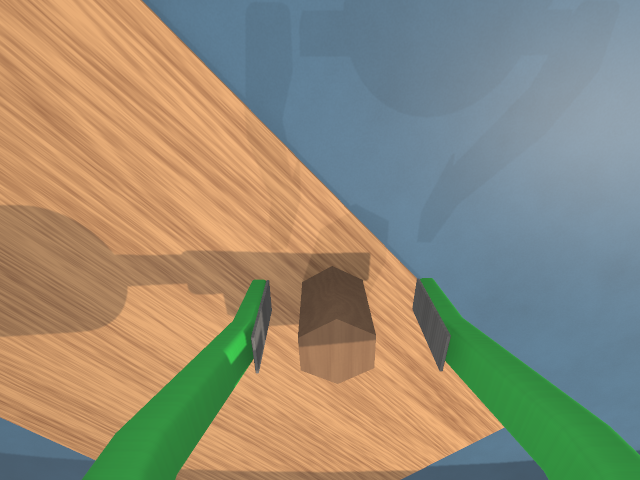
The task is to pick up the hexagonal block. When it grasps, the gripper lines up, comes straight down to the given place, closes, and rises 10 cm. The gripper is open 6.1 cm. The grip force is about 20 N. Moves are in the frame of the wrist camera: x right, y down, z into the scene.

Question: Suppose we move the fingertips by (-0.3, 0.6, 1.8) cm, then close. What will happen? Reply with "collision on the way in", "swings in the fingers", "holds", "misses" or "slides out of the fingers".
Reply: holds
